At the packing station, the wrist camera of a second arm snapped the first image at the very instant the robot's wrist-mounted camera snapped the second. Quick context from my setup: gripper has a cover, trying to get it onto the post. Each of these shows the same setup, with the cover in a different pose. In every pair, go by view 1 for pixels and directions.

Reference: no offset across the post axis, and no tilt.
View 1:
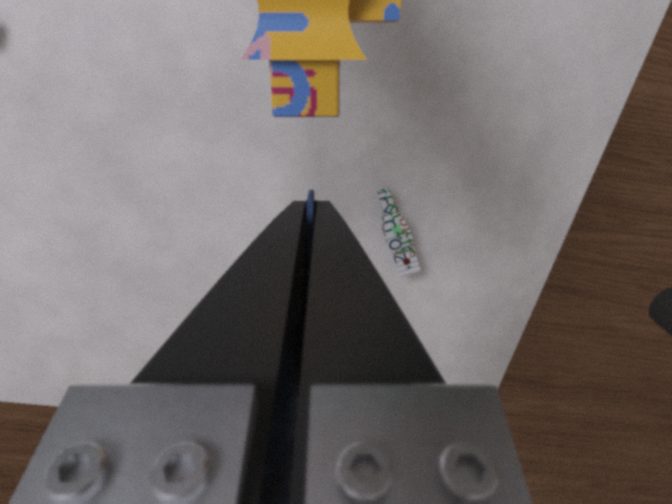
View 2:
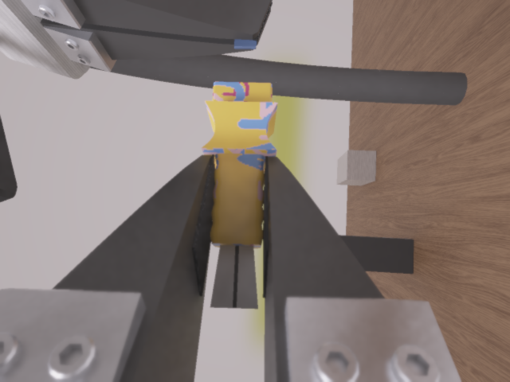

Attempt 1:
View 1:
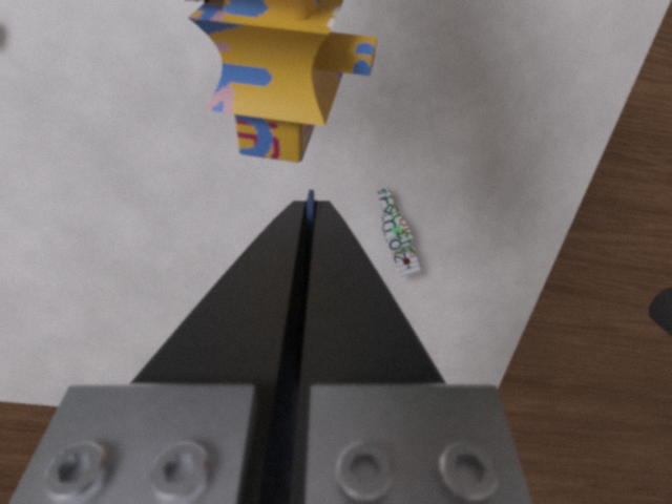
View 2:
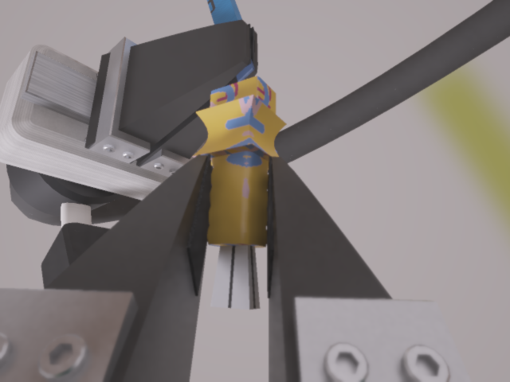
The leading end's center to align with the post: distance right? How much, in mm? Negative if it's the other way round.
5.0
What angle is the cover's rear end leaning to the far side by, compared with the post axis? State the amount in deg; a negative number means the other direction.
-23

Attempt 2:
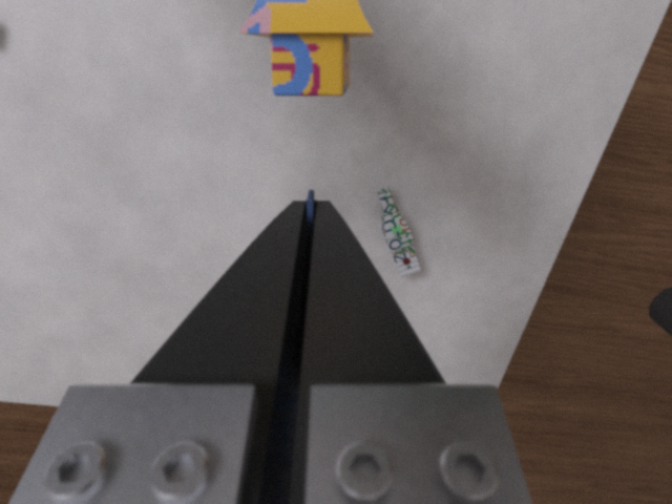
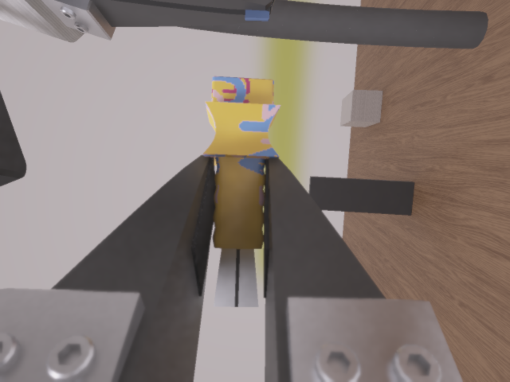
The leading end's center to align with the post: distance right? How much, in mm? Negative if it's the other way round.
-1.1
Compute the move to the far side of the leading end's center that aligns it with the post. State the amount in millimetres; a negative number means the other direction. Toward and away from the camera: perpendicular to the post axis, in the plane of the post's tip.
3.6
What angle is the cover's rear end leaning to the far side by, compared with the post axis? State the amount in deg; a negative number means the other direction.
0

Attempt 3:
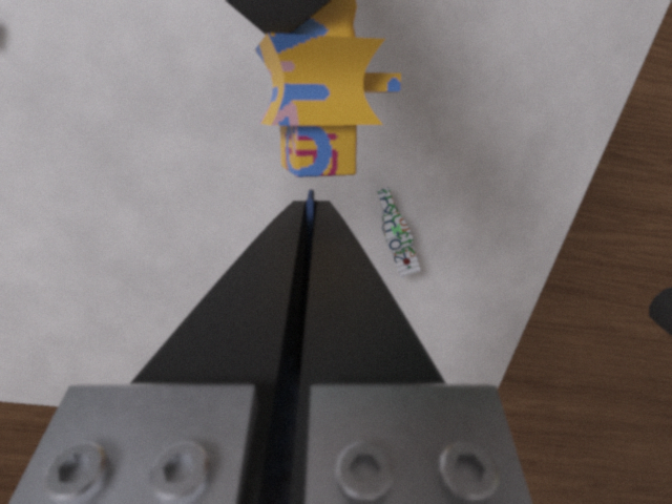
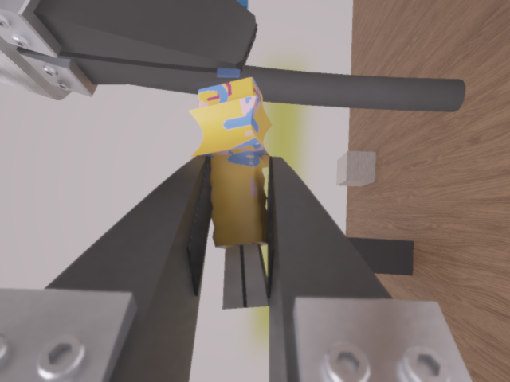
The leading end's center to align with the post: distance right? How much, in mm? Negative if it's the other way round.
-1.2
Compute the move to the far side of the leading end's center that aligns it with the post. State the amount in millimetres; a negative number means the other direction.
-0.8
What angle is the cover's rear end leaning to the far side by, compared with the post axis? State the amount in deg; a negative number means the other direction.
7
